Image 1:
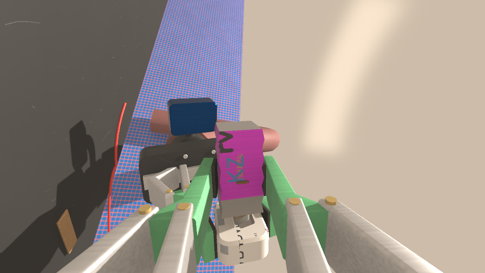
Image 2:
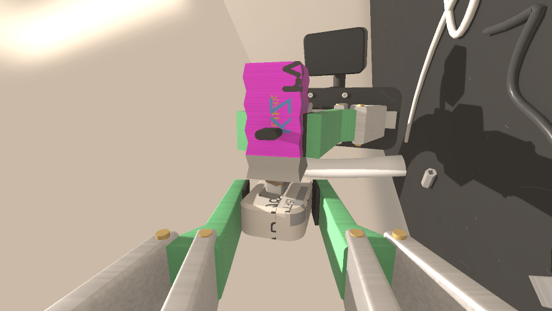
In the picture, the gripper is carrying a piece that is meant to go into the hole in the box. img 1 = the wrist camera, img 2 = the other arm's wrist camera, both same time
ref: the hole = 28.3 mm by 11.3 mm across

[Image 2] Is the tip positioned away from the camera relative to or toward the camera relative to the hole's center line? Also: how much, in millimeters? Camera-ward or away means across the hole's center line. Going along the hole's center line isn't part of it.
0.8 mm toward
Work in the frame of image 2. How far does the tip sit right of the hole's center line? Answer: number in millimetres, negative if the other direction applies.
3.7
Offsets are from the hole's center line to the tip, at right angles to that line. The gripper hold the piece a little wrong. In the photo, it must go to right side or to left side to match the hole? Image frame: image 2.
Left side
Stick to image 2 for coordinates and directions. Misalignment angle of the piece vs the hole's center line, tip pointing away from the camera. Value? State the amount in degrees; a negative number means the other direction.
0
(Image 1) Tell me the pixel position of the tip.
[238, 212]
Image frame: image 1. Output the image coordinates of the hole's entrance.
[243, 214]
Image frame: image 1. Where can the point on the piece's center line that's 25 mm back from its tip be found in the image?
[238, 180]
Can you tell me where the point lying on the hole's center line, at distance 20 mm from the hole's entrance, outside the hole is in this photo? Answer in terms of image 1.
[243, 189]
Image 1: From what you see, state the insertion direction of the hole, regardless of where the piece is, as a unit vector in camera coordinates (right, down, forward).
[0.01, 0.97, 0.24]
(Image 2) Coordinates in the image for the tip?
[279, 185]
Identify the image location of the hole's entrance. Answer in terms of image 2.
[273, 188]
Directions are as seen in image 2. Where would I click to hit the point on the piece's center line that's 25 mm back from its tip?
[279, 142]
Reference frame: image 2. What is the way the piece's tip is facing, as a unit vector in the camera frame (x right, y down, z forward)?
[0.00, 0.98, 0.22]
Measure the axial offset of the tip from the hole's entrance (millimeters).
2.5
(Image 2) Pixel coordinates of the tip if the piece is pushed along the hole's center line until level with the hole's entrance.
[279, 189]
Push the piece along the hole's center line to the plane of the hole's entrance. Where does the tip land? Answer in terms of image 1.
[238, 215]
